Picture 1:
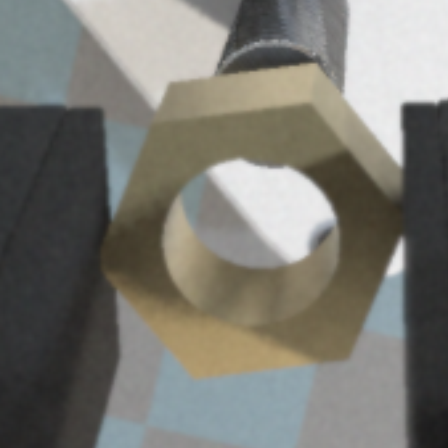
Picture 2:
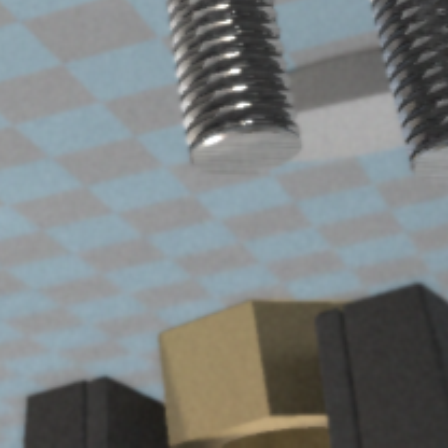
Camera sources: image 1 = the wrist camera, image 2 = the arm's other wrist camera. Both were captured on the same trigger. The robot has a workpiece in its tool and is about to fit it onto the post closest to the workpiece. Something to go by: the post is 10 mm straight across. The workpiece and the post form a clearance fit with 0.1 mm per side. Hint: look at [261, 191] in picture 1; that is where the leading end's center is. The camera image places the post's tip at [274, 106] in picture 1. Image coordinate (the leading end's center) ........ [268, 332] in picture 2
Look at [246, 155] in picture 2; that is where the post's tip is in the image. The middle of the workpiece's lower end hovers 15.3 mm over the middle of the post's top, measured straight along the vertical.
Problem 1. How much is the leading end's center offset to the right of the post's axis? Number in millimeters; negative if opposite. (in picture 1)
0.4
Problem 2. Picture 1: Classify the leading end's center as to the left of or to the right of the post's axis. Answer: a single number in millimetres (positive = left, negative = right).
-0.4
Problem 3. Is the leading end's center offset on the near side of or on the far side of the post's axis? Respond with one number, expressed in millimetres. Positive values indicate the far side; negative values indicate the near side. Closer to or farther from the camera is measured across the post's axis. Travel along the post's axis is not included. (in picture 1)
1.1
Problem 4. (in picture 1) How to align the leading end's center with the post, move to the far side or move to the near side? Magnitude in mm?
1.1 mm to the near side
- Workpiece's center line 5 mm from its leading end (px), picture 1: [255, 220]
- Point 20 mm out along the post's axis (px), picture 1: [252, 200]
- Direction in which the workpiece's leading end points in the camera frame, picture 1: [-0.01, -0.17, 0.99]
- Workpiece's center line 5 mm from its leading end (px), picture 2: [278, 397]
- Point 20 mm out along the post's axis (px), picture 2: [287, 395]
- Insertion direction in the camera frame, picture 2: [-0.08, -0.84, 0.54]
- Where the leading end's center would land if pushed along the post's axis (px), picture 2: [237, 152]
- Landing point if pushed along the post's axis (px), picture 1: [276, 121]
